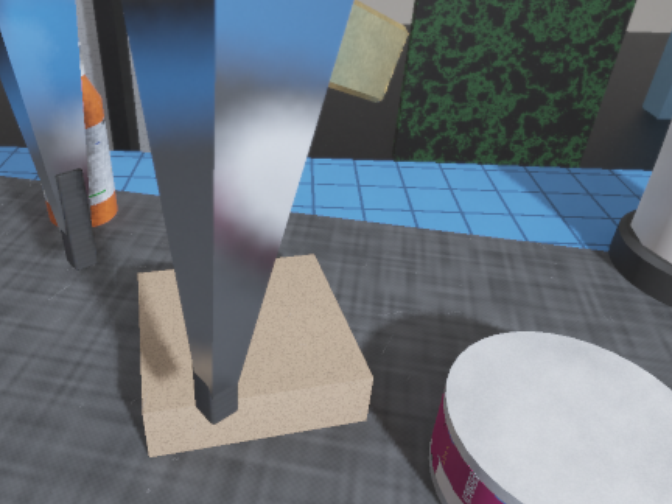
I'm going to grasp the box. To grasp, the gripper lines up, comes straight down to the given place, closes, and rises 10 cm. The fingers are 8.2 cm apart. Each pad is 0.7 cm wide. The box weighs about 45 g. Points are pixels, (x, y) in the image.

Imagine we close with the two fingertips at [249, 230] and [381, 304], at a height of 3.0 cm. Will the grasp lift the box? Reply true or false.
false
